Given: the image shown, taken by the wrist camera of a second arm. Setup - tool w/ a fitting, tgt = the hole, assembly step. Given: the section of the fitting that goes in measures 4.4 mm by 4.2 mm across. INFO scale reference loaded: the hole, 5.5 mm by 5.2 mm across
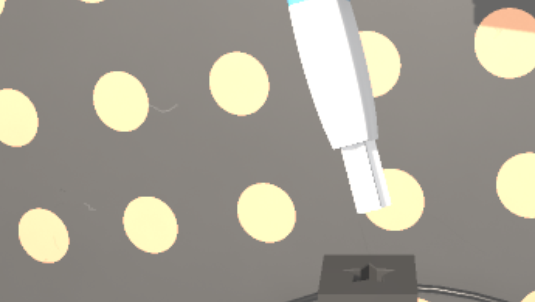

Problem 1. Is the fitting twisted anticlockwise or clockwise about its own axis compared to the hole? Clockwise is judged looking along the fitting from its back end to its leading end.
clockwise
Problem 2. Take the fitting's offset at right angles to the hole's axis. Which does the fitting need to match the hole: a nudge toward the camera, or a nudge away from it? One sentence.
It needs a nudge toward the camera.
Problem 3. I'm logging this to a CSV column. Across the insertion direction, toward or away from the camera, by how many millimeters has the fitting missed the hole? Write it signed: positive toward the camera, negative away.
-6.4
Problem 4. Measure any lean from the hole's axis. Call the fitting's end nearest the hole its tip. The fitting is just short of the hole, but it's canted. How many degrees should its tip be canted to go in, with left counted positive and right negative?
+14°
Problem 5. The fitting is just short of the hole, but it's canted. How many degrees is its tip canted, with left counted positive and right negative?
-14°
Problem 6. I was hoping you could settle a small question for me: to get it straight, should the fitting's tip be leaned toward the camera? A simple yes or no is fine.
No
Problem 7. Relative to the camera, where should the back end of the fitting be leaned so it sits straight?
Toward the camera
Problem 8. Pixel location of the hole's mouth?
(368, 273)
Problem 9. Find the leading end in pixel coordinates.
(373, 209)
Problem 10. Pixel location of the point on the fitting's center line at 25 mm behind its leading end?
(321, 10)
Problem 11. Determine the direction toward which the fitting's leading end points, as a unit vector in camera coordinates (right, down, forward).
[0.25, 0.97, -0.02]
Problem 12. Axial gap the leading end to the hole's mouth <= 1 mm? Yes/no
no
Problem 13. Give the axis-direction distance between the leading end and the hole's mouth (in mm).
5.5 mm
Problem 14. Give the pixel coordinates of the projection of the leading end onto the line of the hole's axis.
(368, 228)
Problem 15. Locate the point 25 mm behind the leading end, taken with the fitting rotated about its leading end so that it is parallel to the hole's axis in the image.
(372, 1)
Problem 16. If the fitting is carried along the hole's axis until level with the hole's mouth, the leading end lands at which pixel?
(373, 252)
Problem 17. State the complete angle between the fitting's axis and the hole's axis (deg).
22°
